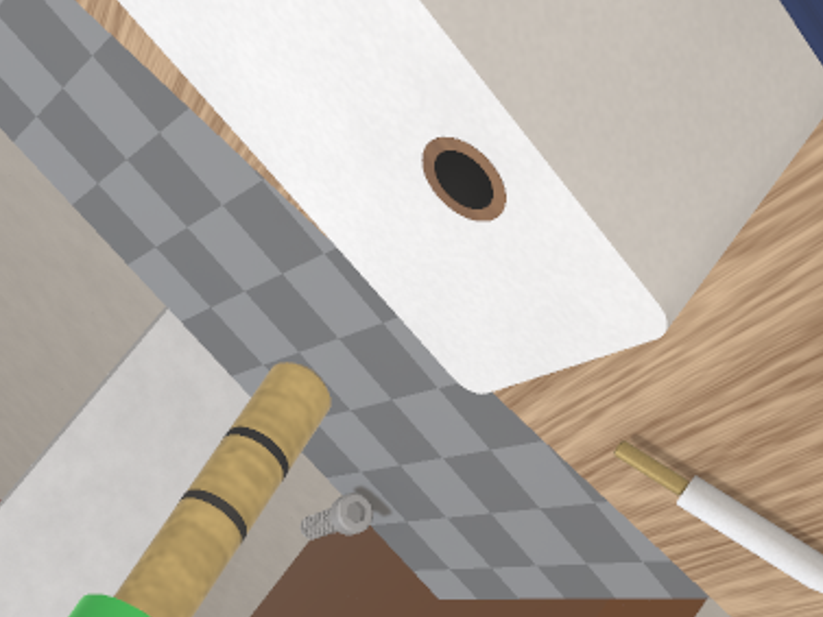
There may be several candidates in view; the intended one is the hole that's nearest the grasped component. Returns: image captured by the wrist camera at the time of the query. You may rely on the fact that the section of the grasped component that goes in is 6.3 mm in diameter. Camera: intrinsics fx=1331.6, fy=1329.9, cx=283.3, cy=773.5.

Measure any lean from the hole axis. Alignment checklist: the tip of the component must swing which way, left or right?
right
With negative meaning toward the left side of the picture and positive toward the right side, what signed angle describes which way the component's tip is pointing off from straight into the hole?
-4°
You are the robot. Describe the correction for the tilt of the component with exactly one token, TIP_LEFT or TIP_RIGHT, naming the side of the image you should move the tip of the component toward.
TIP_RIGHT
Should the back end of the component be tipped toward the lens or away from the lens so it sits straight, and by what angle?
Away from the lens, 11°
